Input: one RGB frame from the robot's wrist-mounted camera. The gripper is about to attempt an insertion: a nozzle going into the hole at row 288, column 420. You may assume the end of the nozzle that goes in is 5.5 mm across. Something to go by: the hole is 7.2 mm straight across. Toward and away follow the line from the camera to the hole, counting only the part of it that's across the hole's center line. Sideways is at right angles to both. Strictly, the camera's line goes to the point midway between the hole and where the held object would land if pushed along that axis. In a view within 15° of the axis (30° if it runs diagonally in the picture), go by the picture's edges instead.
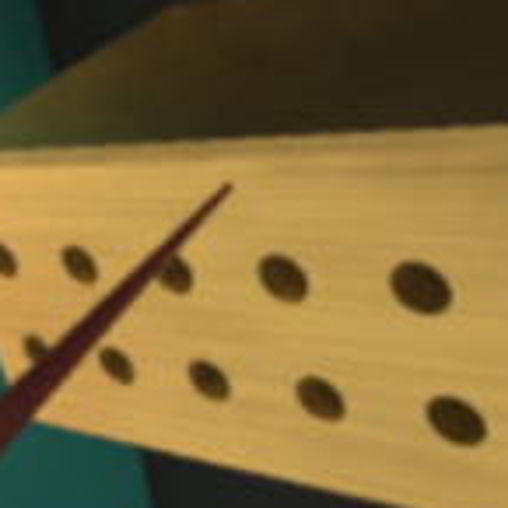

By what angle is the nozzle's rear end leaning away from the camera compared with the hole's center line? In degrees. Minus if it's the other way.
+10
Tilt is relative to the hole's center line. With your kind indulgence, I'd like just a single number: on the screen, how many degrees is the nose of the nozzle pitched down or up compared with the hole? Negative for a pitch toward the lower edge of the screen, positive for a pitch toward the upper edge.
+7°
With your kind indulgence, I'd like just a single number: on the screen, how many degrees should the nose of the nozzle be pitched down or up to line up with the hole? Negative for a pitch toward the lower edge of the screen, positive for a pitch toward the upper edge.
-7°
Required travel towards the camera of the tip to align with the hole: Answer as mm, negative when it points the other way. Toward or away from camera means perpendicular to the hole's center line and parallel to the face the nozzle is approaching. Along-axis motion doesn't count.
+7
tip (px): (229, 185)
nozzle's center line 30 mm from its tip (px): (71, 349)
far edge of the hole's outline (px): (399, 302)
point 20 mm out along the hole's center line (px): (318, 382)
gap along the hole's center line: 3 mm
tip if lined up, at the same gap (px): (404, 302)
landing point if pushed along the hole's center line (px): (245, 173)
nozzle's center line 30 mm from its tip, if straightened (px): (64, 310)
